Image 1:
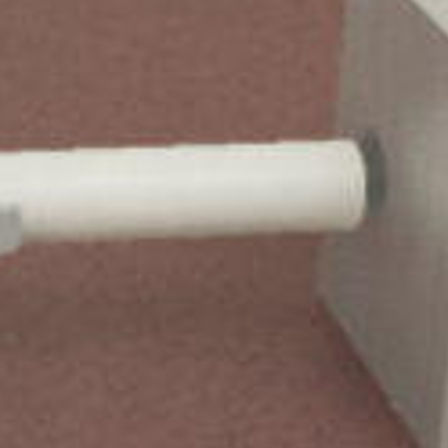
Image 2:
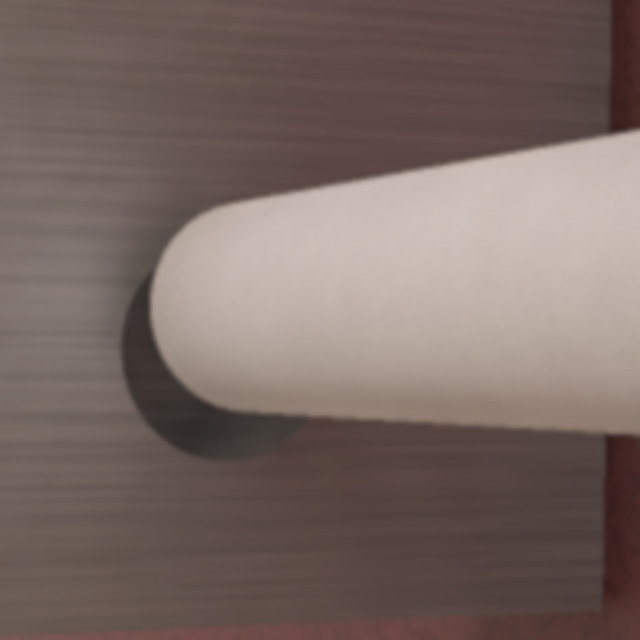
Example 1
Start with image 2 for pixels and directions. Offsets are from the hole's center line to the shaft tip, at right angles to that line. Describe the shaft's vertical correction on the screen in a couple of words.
Move it down

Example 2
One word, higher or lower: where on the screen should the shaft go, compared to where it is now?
lower
